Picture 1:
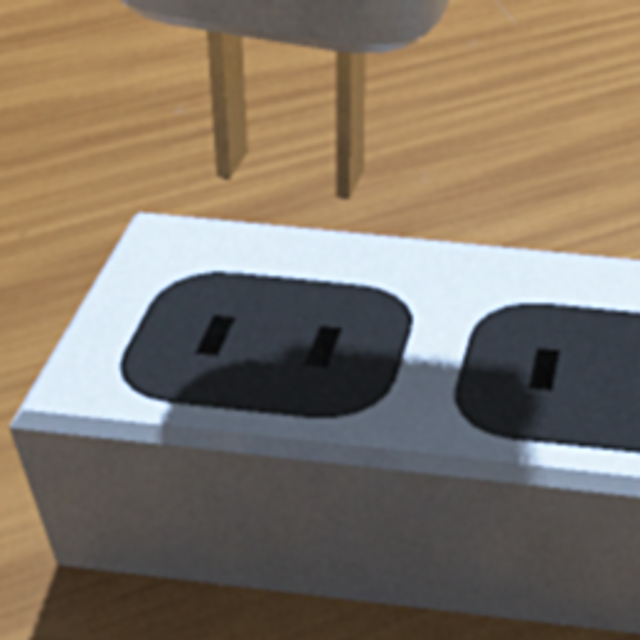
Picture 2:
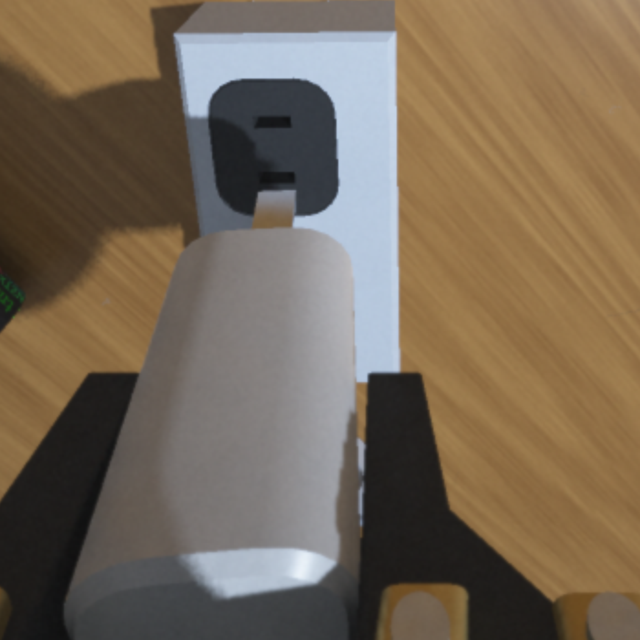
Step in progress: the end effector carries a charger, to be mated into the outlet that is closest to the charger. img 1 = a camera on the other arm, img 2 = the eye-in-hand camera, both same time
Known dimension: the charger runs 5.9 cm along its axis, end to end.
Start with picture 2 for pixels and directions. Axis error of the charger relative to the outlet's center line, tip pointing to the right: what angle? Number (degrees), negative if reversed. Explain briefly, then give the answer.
Tip at (280, 222)
50 mm back along its center line: (237, 554)
If it were straight, that would be at (196, 534)
The difference has a component of 46.3 px to the right
At about 9.92 px/mm, that's 46.3 / 9.92 = 4.7 mm
Its back end leans asin(4.7 / 50) = 5° that way, so its tip points to the left
So: -5

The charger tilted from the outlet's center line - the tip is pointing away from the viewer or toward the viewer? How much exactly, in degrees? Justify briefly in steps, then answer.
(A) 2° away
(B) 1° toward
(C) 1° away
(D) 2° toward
Tip at (280, 222)
50 mm back along its center line: (237, 554)
If it were straight, that would be at (196, 534)
The difference has a component of 14.1 px away from the viewer
At about 6.76 px/mm, that's 14.1 / 6.76 = 2.1 mm
Its back end leans asin(2.1 / 50) = 2° that way, so its tip points toward the viewer
So: D

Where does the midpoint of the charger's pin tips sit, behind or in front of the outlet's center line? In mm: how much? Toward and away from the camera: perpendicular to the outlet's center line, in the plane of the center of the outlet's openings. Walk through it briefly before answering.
Picture 2: tip at (280, 222), outlet at (274, 150)
Picture 1: tip at (291, 177), outlet at (269, 340)
Let g be the gap along the axis, d the offset away from picture 2's camera, and s the offset to the right in picture 2
s ≈ 5.0 mm
In picture 2 it looks 11.4 mm out along the axis: 0.53 g + 0.85 d - 0.03 s = 11.4
In picture 1 it looks 16.4 mm out along the axis: 0.81 g - 0.37 d + 0.46 s = 16.4
Solving: g = 18.4 mm, d = 2.1 mm
So: Behind, 2.1 mm

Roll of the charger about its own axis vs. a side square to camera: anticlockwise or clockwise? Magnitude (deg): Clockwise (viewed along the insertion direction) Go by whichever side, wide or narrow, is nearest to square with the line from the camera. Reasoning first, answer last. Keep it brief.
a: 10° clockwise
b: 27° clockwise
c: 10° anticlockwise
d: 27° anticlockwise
Across its tip, its midline runs from (262, 223) to (298, 221)
Square to the camera, that would run from (262, 221) to (298, 224)
So it's rolled about 10° anticlockwise
So: c

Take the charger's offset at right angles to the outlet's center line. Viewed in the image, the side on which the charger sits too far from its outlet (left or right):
Right
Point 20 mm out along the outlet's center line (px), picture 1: (245, 180)
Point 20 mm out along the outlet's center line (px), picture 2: (253, 210)
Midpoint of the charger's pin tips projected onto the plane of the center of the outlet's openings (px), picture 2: (295, 166)
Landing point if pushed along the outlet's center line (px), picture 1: (309, 323)
